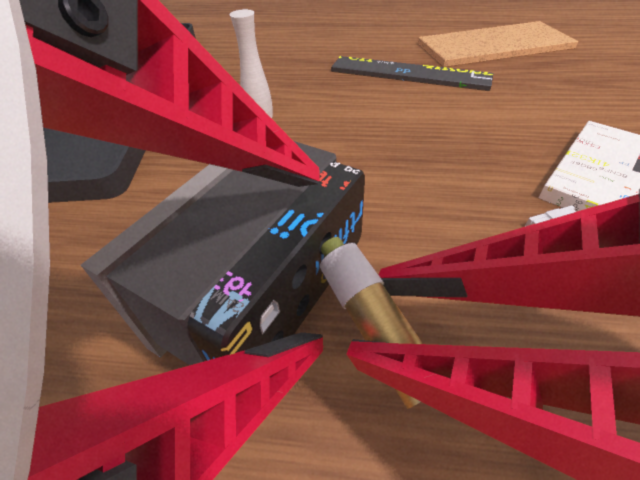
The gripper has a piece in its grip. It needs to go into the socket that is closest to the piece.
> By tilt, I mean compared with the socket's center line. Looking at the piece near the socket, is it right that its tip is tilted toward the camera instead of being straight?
No
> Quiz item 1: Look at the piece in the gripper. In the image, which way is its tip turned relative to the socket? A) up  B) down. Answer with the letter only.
A
